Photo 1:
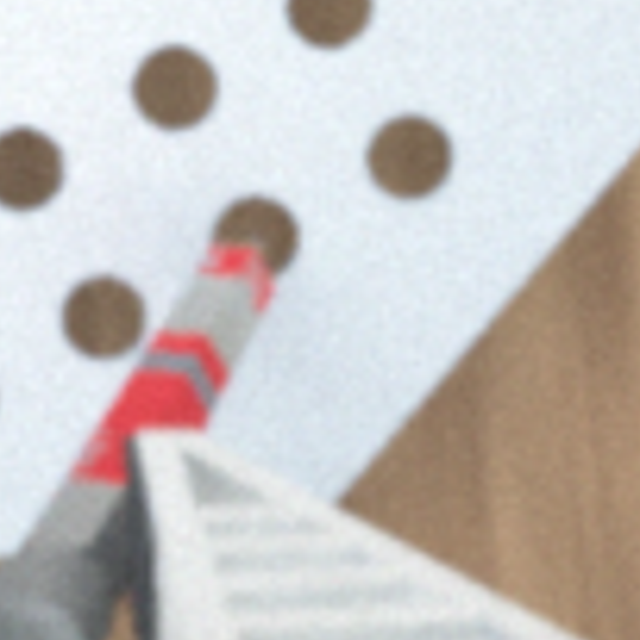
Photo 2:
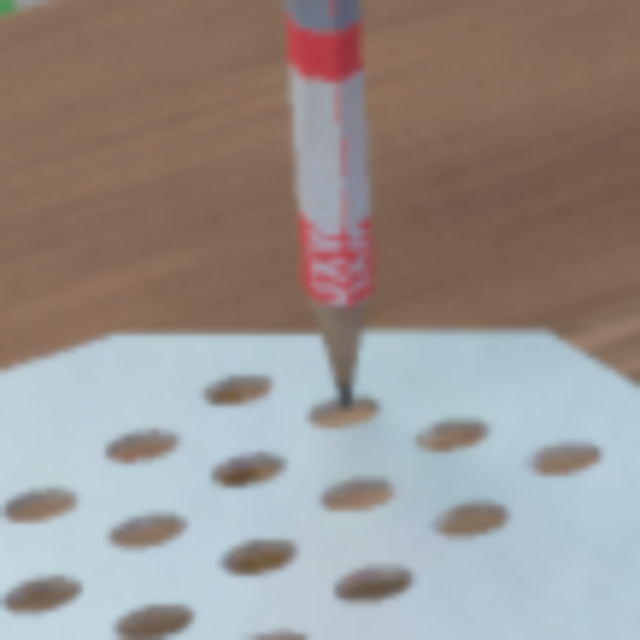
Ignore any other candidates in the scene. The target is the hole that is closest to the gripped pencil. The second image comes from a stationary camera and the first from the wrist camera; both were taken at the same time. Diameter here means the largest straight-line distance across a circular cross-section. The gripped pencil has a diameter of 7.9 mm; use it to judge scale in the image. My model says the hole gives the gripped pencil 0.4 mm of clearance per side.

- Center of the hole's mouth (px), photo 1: (256, 238)
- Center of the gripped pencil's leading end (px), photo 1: (256, 241)
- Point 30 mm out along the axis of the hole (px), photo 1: (291, 290)
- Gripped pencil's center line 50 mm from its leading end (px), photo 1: (169, 395)
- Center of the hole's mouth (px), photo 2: (344, 412)
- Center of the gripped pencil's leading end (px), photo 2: (345, 409)
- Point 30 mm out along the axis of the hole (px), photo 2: (283, 165)
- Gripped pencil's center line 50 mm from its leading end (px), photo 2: (323, 16)
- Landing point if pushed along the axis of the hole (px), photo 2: (346, 411)
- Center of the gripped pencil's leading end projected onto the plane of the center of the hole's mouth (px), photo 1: (255, 241)

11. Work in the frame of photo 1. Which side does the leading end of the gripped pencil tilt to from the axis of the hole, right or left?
Right

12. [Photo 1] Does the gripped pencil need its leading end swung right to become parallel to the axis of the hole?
No

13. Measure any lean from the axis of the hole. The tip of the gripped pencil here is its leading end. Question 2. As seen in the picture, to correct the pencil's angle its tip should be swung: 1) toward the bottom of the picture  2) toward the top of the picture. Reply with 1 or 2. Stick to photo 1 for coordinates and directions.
1
